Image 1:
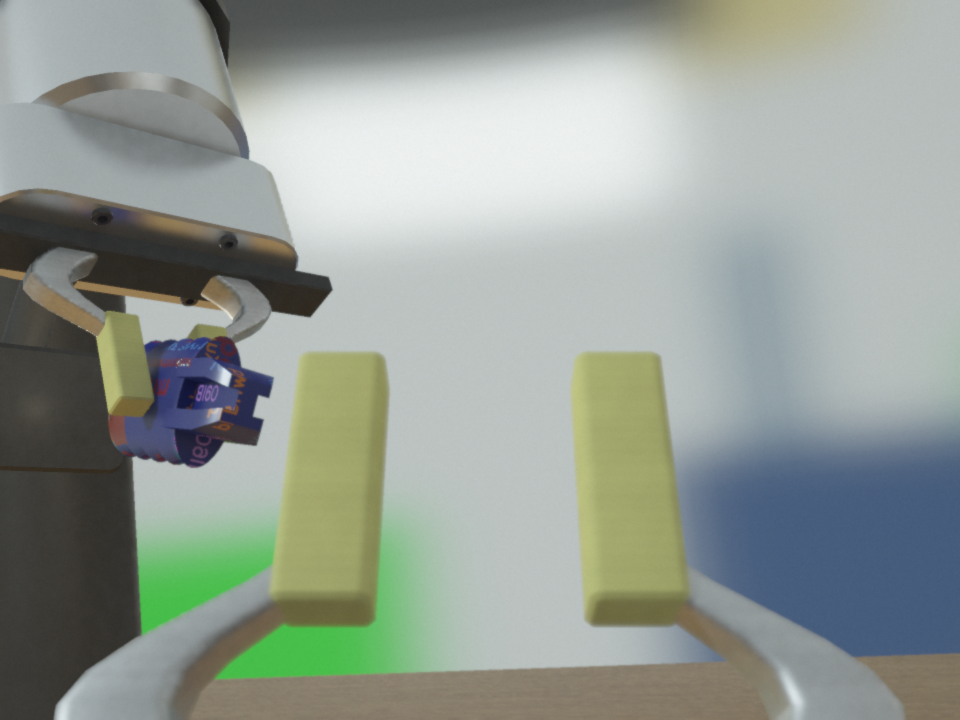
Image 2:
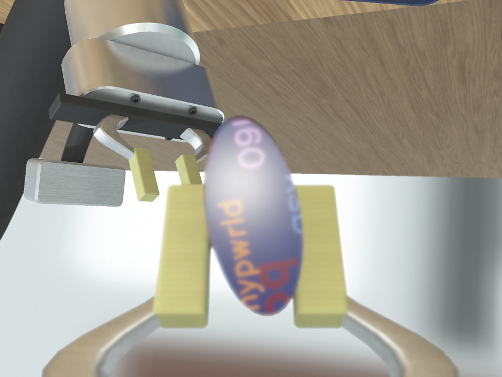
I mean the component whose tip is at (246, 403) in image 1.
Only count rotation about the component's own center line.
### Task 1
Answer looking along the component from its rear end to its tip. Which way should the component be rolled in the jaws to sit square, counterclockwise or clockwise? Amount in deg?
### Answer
10° clockwise
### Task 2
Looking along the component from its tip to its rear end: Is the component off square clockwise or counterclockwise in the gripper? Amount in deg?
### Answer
10° clockwise
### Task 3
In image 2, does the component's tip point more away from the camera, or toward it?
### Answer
Away
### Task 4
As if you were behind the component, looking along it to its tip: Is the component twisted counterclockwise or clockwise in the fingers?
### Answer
Counterclockwise
